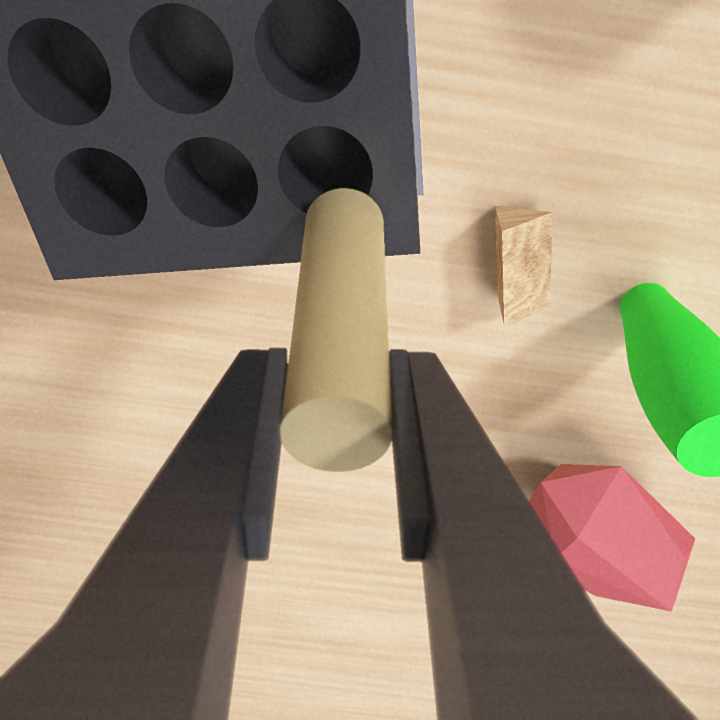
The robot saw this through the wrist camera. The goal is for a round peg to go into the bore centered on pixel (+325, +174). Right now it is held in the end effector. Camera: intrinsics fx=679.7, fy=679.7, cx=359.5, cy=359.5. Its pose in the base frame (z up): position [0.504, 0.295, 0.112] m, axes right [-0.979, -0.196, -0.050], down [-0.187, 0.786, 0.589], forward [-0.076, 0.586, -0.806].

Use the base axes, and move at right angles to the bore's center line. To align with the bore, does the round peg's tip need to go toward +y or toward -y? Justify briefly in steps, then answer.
Move to the right ≈ -4.7 mm, along [-1.00, 0.01, 0.00]
Move away from the viewer ≈ -7.5 mm, along [0.01, 1.00, 0.00]
y: -4.7 × 0.01 + -7.5 × 1.0 = -7.5 mm
=> -y
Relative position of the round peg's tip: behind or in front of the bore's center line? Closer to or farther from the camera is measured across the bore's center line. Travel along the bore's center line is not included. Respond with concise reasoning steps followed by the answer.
Tip at [344, 223], bore at [325, 174]
Gap along the axis ≈ 0.9 mm
Pushed straight in, it lands at [344, 221]
Its miss has a component of 42.4 px away from the viewer
Scale that way ≈ 5.63 px/mm
Offset = 42.4 / 5.63 = 7.5 mm
=> Behind
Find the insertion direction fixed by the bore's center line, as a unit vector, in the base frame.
[0.00, 0.00, -1.00]
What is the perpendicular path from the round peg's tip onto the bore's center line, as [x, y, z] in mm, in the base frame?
[4.7, -7.6, 0.0]
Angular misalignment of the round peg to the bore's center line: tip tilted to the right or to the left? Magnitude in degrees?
Left, 4°
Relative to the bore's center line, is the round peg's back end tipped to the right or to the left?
Right
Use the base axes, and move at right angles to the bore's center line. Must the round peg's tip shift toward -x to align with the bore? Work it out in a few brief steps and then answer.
Move to the right ≈ -4.7 mm, along [-1.00, 0.01, 0.00]
Move away from the viewer ≈ -7.5 mm, along [0.01, 1.00, 0.00]
x: -4.7 × -1.0 + -7.5 × 0.01 = 4.6 mm
=> No
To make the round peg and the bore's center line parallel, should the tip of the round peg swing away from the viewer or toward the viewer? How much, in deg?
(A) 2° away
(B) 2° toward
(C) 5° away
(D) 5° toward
C
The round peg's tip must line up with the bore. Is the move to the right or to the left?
Left
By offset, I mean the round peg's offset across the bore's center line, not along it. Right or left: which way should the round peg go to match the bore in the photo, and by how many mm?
Left, 4.7 mm
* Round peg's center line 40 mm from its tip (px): [337, 388]
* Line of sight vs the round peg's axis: 31°
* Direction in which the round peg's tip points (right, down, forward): [0.00, -0.67, 0.74]
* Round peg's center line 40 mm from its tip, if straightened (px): [322, 364]
